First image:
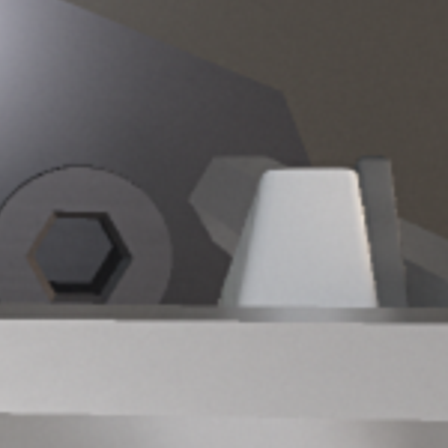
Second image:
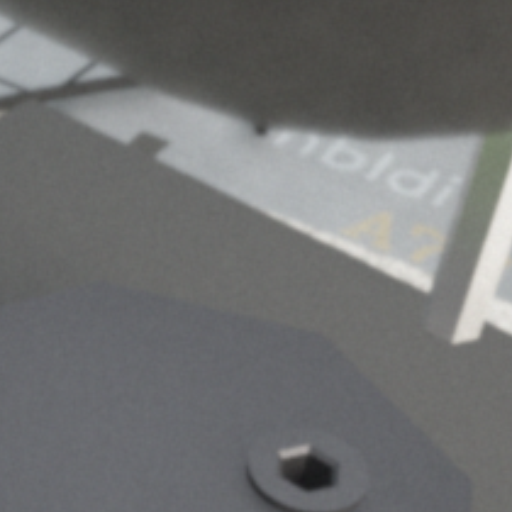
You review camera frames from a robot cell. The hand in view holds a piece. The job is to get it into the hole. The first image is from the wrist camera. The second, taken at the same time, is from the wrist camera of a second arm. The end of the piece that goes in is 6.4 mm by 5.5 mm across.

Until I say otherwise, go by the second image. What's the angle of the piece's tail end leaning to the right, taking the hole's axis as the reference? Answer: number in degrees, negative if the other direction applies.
-1

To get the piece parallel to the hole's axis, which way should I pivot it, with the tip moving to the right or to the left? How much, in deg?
1 deg left

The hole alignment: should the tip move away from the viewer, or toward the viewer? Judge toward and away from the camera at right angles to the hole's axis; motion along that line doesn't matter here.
Toward

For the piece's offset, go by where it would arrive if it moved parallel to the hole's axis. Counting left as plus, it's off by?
-10 mm

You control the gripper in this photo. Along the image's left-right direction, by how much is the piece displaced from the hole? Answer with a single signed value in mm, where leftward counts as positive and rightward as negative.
-10 mm

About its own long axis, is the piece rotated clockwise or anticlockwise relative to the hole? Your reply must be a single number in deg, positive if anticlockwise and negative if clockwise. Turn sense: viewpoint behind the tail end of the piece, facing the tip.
1

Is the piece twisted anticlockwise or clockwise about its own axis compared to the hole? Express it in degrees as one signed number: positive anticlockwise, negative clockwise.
1
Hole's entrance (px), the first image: (79,257)
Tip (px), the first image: (238,198)
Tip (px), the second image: (449,327)
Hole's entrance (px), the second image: (308,468)
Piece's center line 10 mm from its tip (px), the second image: (476,245)
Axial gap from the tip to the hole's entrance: 21 mm
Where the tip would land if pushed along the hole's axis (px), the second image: (398,472)
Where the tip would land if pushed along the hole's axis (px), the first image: (188,171)
